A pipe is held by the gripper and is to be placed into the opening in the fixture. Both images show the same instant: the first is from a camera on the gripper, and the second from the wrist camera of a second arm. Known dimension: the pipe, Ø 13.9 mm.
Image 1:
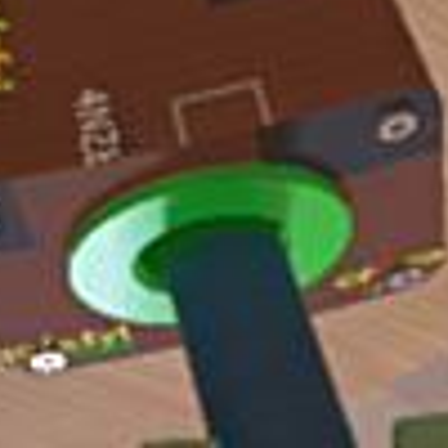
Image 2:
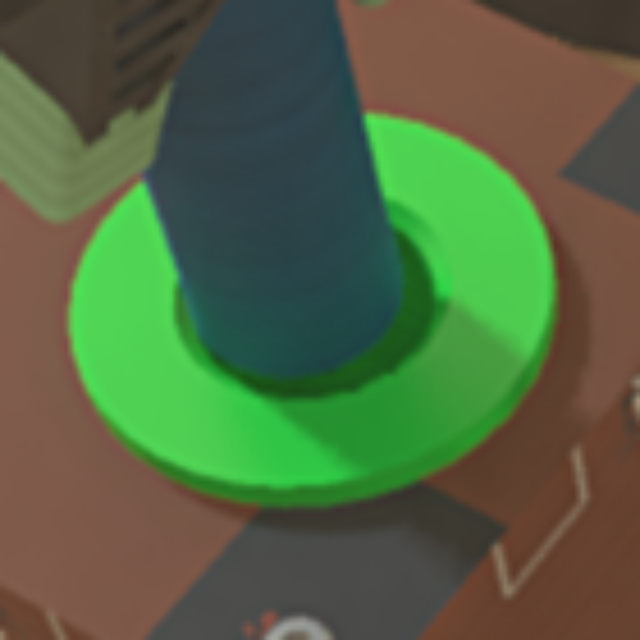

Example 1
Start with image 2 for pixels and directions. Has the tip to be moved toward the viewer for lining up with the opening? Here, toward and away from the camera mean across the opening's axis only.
No
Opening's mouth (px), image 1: (212, 257)
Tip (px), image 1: (225, 264)
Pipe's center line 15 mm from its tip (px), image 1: (259, 371)
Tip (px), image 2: (296, 290)
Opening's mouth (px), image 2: (313, 291)
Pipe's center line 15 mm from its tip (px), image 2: (252, 140)
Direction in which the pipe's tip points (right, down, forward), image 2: [-0.03, 0.50, 0.87]
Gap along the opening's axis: 1 mm
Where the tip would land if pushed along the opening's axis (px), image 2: (300, 303)
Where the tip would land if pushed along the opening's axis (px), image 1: (223, 255)
